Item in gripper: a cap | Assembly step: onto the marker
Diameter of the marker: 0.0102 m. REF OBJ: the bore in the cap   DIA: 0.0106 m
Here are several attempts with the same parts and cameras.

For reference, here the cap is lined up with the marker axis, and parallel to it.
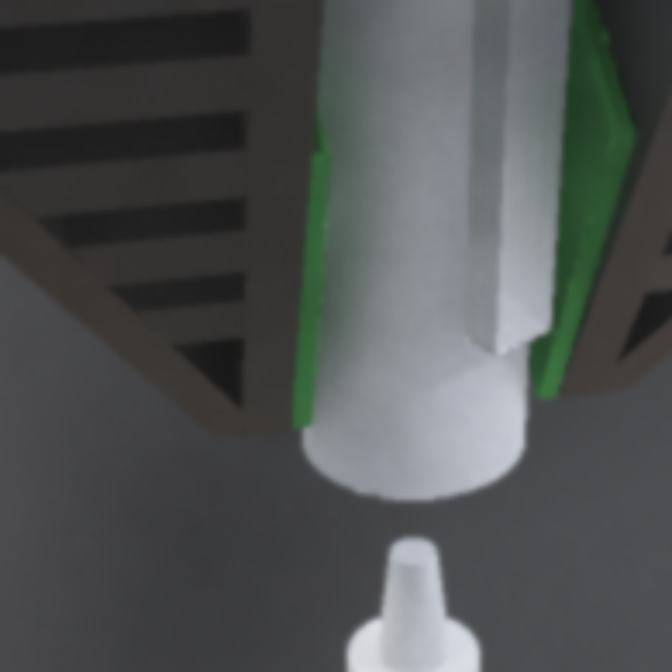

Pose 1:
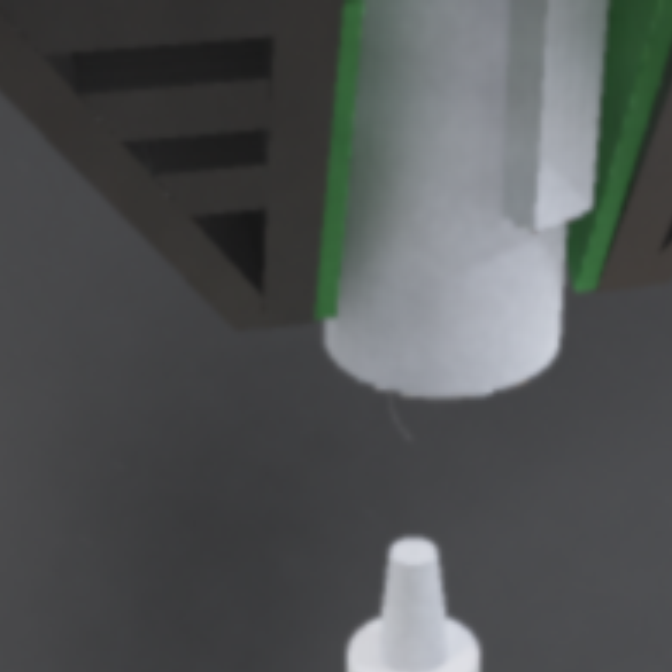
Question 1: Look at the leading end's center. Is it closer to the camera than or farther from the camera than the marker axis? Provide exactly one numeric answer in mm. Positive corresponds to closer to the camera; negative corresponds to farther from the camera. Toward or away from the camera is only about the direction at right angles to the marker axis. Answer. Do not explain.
+1

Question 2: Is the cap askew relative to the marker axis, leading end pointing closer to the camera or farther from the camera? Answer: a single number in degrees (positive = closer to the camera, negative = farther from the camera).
0

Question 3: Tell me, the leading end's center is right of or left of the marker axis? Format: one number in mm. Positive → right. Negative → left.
+2

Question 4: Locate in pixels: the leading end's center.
(442, 341)

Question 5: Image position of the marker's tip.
(413, 551)

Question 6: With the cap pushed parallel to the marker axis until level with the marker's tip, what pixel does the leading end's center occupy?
(439, 558)

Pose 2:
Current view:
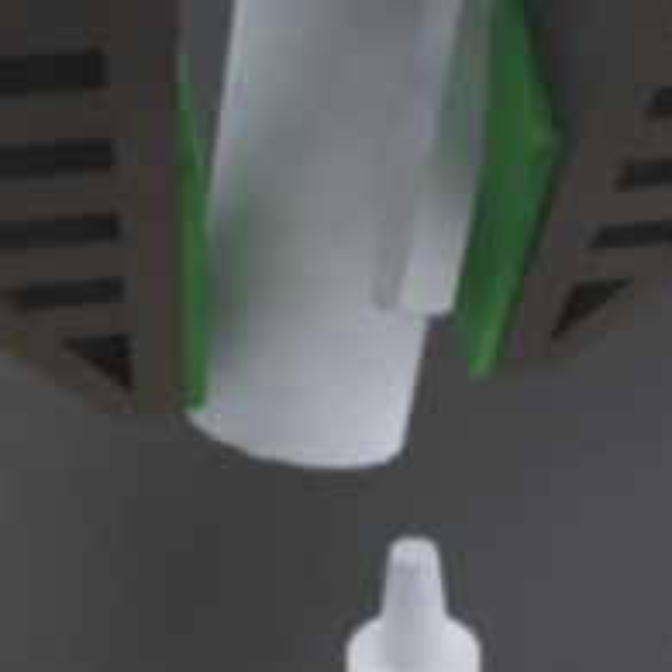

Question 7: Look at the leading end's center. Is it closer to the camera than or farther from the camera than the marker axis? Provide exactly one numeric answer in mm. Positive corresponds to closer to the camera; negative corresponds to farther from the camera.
-1

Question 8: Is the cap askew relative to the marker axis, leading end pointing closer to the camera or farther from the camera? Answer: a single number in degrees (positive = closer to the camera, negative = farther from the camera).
+11

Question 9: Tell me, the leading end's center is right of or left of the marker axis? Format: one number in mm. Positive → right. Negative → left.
-8

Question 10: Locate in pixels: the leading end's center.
(292, 424)

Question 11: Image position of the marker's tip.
(413, 551)

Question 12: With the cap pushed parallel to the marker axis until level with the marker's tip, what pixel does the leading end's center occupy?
(299, 548)

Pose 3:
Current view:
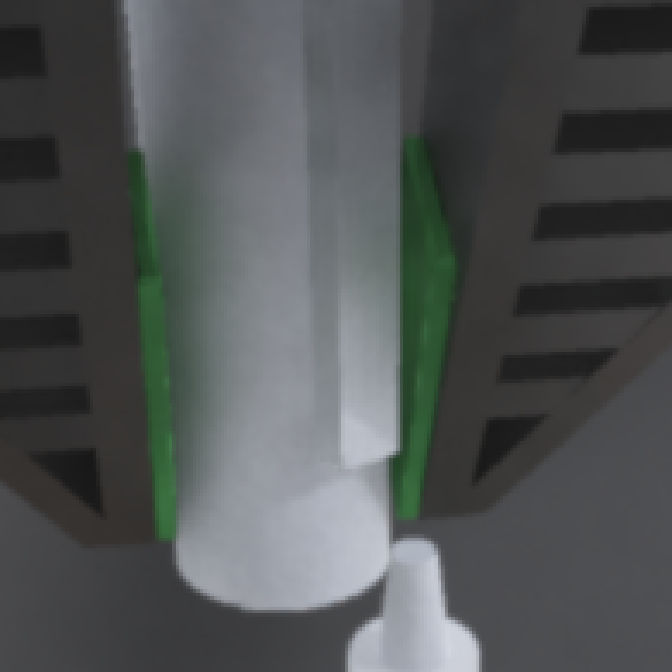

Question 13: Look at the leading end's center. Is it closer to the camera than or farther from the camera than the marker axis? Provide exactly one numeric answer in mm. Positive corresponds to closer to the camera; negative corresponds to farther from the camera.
+1

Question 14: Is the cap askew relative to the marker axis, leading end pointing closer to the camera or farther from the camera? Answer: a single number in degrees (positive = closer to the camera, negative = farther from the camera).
+5

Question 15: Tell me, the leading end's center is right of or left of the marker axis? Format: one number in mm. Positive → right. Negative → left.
-9

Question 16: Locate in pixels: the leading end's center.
(284, 558)

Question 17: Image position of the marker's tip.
(413, 551)

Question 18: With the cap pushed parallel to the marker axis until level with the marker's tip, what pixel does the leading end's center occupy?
(285, 568)

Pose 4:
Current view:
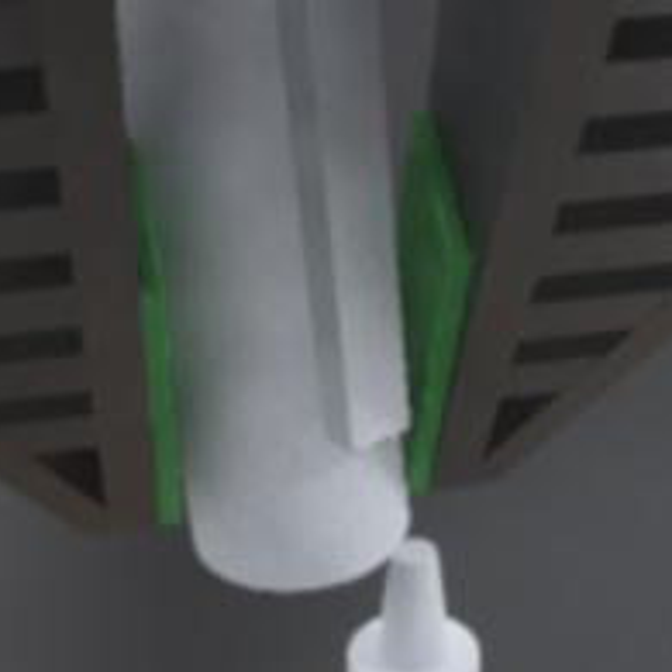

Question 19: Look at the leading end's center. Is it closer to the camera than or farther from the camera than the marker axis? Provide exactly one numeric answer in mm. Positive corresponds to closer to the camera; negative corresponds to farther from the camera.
+1

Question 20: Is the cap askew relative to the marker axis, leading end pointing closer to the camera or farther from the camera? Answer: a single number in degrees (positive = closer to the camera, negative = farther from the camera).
-1

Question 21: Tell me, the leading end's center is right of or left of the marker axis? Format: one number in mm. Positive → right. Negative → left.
-7

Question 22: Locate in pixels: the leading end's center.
(301, 529)

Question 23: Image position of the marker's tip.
(413, 551)

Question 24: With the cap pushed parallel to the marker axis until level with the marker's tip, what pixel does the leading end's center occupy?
(304, 565)

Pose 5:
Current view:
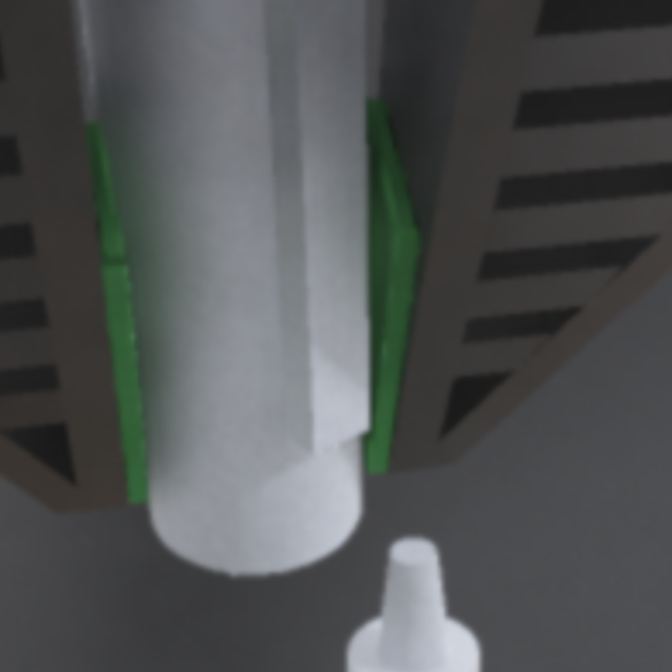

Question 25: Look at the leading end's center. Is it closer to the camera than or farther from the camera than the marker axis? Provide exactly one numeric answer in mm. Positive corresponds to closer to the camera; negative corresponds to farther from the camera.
-2

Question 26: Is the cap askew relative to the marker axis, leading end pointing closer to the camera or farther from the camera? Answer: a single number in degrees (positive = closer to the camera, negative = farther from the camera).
-5

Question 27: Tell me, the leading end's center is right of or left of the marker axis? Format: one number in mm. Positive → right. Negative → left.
-10

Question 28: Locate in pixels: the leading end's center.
(256, 508)

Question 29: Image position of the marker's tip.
(413, 551)

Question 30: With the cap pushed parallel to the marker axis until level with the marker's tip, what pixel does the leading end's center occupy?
(258, 536)
